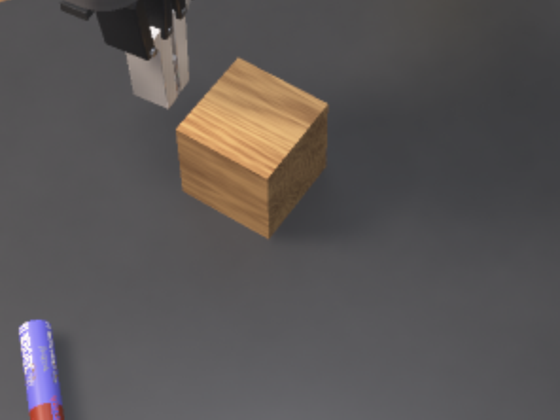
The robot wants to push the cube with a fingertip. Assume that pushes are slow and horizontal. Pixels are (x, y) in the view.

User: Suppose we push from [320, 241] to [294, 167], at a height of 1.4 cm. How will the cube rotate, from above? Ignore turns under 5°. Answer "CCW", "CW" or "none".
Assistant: CCW
